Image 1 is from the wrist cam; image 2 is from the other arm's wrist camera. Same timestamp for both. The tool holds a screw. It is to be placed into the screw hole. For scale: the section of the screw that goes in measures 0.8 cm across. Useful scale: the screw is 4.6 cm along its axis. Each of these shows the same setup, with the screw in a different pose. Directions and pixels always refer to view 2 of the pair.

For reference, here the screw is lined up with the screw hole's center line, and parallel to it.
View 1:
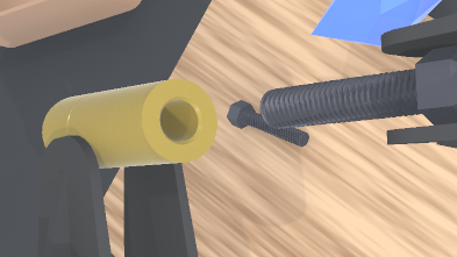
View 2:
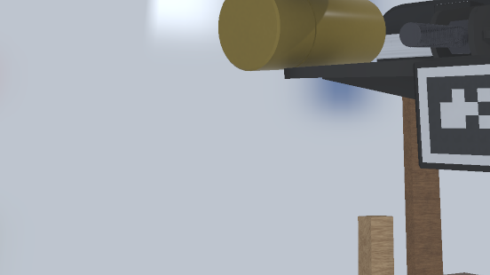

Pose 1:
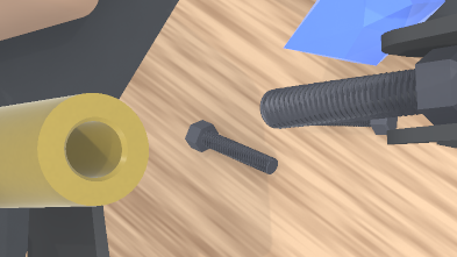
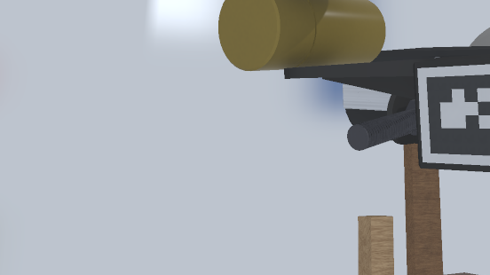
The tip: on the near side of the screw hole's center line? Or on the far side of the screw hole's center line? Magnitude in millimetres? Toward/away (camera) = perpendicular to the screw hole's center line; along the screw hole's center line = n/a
Far side, 9.6 mm
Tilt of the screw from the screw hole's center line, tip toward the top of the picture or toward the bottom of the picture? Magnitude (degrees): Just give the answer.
Down, 2.2°
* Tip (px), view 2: (357, 137)
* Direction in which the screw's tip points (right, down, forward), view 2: [-0.58, 0.08, -0.81]

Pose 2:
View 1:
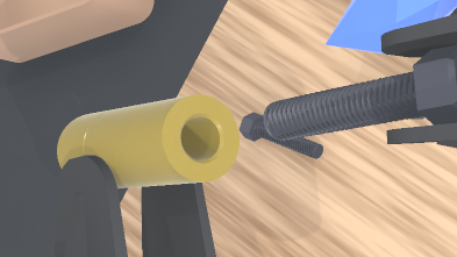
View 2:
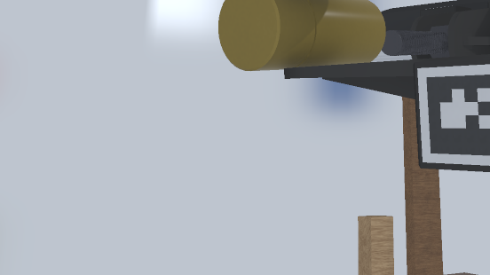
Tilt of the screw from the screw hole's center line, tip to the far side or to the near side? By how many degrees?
Near side, 2.3°
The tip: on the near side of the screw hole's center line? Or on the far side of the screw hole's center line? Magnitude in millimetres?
Far side, 1.4 mm
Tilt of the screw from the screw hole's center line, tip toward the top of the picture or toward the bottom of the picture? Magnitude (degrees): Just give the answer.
Down, 0.6°
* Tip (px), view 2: (390, 43)
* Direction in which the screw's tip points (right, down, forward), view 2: [-0.55, 0.05, -0.83]

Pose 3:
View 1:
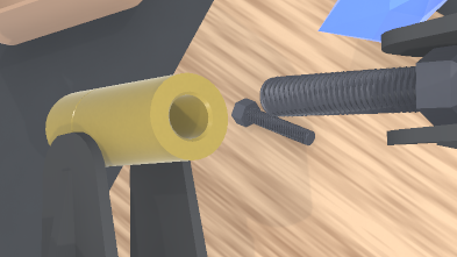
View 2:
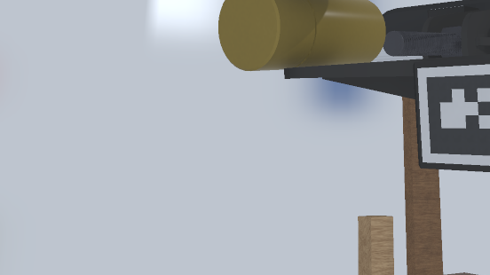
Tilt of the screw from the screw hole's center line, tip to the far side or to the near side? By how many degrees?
Far side, 3.2°
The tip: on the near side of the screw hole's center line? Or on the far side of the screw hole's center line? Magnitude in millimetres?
Far side, 1.8 mm
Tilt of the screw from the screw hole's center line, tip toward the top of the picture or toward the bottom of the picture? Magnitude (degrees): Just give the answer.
Down, 0.4°
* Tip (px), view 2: (392, 43)
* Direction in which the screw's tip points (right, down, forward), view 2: [-0.63, 0.04, -0.78]

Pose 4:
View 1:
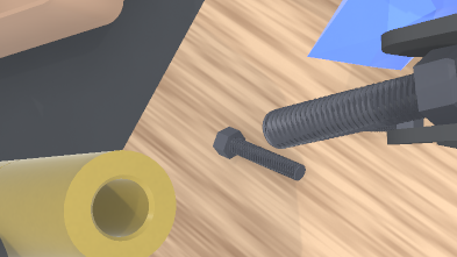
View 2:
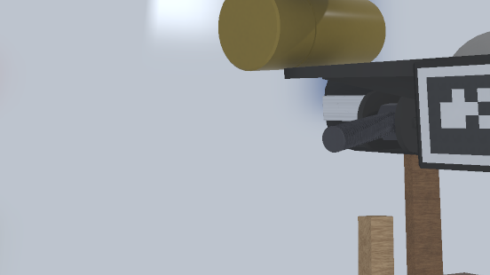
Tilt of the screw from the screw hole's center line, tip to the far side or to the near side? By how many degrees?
Near side, 5.3°
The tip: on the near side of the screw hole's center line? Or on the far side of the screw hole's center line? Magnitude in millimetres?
Far side, 14.0 mm
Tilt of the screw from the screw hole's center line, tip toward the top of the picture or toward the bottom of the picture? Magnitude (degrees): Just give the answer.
Down, 0.8°
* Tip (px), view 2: (332, 139)
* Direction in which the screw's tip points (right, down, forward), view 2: [-0.51, 0.04, -0.86]

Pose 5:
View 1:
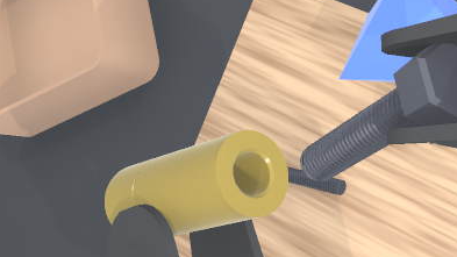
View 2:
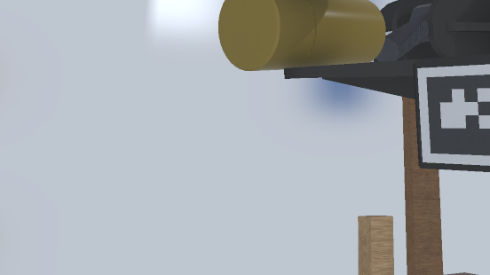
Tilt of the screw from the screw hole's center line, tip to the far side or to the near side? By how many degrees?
Near side, 9.4°
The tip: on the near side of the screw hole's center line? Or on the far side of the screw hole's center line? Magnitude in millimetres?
Near side, 1.3 mm
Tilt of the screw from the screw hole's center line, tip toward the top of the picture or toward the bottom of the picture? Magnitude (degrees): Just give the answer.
Down, 14.0°
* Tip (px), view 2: (385, 51)
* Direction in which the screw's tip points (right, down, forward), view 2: [-0.44, 0.29, -0.85]
